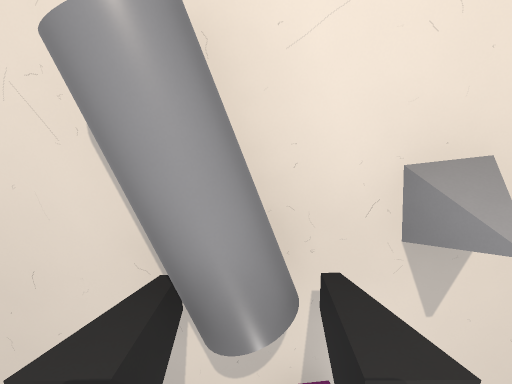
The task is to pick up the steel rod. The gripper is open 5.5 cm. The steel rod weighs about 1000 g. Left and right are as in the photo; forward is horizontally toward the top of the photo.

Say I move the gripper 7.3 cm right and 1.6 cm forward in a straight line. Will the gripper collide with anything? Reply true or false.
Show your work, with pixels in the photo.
Path of the gripper's tip: (250, 291) to (446, 257)
Height above the table: 1.3 cm to 1.3 cm
After 0.3 cm, a finger hits the steel rod at (180, 280).
Answer: true
